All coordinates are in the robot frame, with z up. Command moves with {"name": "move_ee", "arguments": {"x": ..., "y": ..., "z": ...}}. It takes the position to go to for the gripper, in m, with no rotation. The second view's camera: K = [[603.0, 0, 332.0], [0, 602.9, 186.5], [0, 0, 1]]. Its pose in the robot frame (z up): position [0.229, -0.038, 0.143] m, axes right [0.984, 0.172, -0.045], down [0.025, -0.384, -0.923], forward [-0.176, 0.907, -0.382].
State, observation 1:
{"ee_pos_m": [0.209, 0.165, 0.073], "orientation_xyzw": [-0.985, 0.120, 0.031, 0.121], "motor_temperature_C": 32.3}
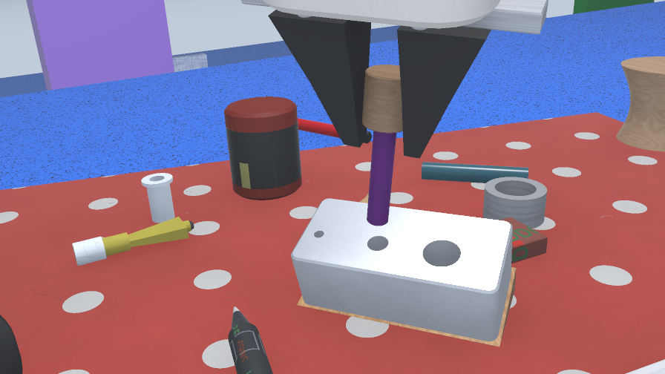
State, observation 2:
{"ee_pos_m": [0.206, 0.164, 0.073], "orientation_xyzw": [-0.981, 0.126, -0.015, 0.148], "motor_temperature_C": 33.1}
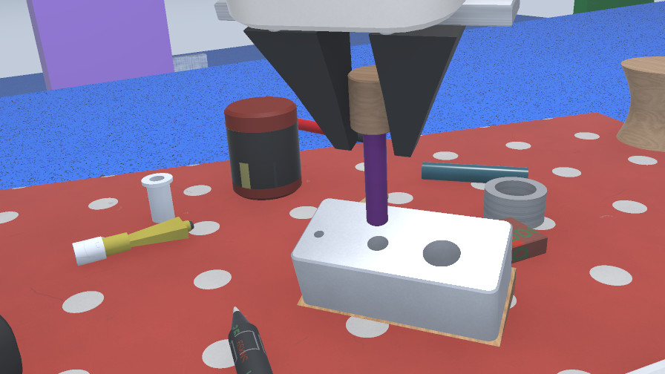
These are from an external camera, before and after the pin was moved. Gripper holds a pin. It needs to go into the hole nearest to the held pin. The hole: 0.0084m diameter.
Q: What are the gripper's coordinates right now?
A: [0.206, 0.164, 0.073]
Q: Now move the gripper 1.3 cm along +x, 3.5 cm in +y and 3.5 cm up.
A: {"name": "move_ee", "arguments": {"x": 0.219, "y": 0.199, "z": 0.108}}
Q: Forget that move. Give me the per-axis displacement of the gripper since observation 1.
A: [-0.003, -0.001, 0.000]
